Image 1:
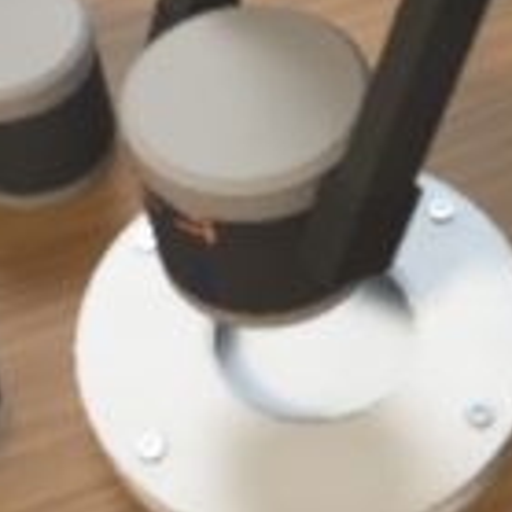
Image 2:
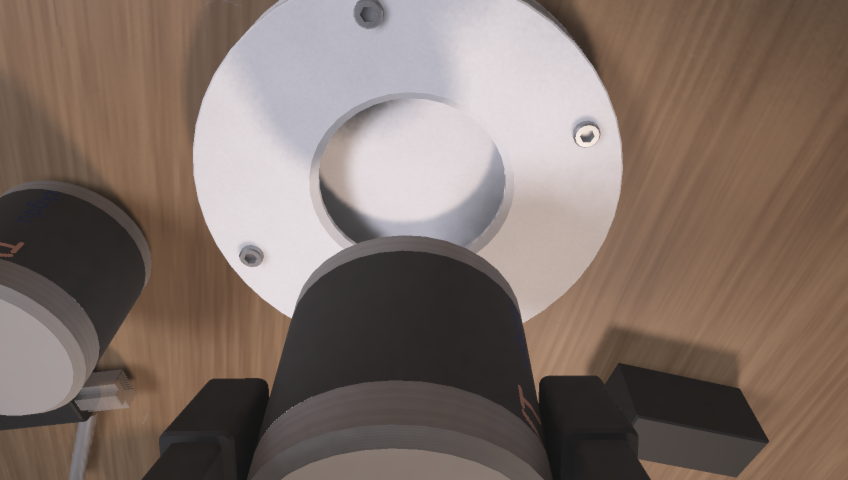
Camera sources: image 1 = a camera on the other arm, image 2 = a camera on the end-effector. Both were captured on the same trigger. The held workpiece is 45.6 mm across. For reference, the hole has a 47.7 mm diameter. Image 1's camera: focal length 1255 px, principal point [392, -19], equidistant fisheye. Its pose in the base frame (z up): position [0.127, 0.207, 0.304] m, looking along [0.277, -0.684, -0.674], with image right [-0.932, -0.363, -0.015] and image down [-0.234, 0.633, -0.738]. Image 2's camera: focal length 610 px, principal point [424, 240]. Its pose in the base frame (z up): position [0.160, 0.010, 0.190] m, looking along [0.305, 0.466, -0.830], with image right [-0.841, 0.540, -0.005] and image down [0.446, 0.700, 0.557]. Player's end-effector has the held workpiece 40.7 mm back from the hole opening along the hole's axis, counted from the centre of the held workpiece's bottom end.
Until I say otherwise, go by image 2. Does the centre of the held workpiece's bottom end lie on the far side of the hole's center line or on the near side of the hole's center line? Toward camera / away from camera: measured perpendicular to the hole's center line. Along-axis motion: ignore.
Far side
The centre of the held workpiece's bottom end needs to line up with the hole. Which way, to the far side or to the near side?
Near side
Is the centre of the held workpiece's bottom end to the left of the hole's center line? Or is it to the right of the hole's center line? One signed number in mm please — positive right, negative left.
0.4
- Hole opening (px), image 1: [314, 325]
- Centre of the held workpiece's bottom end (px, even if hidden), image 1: [268, 240]
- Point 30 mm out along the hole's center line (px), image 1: [305, 251]
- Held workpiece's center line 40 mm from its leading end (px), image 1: [249, 110]
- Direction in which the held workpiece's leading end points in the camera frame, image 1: [0.02, 0.74, 0.67]
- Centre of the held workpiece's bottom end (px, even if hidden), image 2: [408, 322]
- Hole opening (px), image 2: [411, 190]
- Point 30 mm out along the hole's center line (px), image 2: [408, 260]
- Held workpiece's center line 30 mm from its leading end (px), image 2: [403, 445]
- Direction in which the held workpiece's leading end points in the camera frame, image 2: [0.01, -0.56, 0.83]
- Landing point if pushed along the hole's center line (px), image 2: [412, 217]
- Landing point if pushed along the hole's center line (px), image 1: [285, 342]
